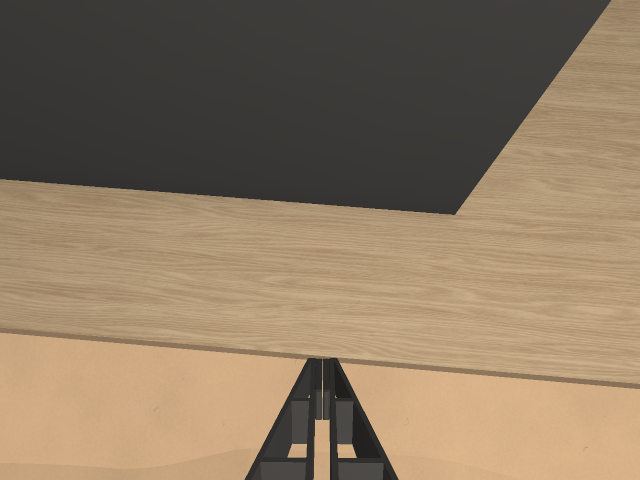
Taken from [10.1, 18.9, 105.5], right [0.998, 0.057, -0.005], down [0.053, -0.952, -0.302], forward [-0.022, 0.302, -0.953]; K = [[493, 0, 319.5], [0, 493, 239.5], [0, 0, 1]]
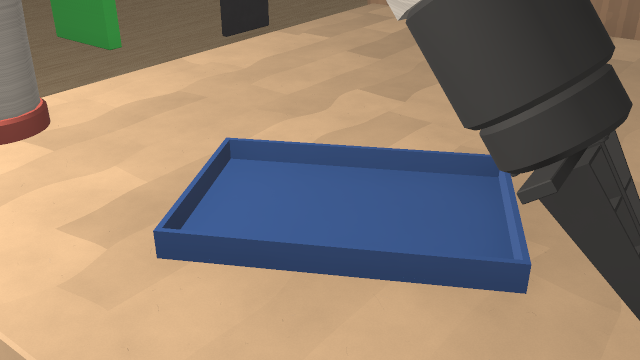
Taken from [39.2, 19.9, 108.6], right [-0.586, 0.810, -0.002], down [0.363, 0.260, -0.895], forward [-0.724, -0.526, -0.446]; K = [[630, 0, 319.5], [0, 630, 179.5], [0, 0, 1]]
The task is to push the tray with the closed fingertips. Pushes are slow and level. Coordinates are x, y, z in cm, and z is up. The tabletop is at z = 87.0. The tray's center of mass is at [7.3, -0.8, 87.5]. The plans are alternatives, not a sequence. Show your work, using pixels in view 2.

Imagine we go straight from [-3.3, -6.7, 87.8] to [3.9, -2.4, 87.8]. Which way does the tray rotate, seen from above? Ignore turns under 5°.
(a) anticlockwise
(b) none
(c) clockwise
Center of mass: [349, 208]
Path: [360, 136] to [355, 179]
Looking along the push, its line passes 0.3 cm left of the center of mass.
That leaves almost no lever to turn it.
Answer: b

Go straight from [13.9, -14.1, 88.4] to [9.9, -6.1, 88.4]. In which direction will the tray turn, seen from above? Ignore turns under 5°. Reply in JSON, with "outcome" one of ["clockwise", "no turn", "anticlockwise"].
Center of mass: [349, 208]
Path: [143, 180] to [264, 189]
The line of the push goes through the center of mass.
That leaves almost no lever to turn it.
Answer: {"outcome": "no turn"}
